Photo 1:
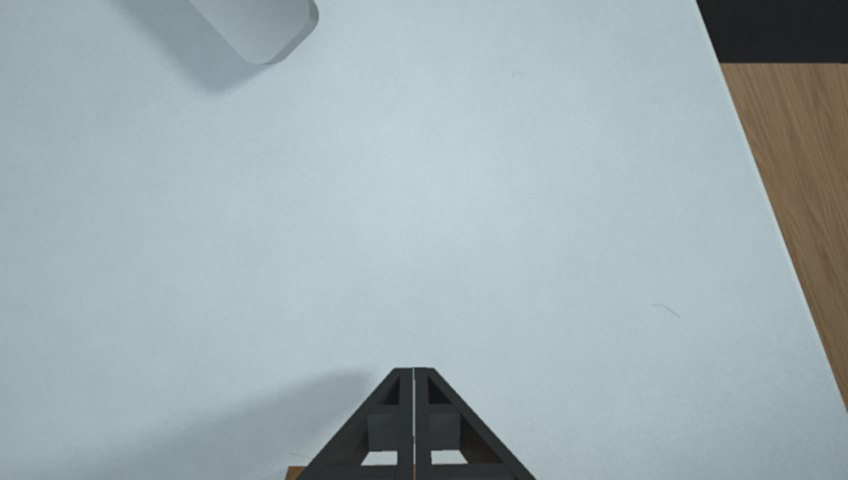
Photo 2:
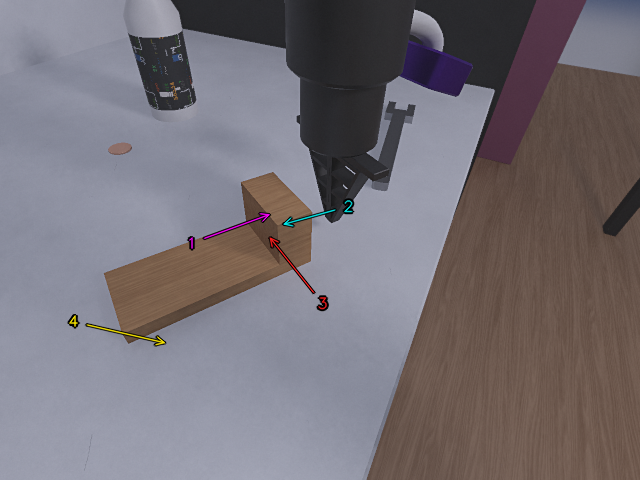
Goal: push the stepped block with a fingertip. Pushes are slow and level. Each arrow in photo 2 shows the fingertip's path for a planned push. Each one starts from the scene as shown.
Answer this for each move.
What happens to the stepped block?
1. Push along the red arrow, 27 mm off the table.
It slides, and turns counterclockwise by about 20° (seen from above).
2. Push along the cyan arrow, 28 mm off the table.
It slides along with almost no turn.
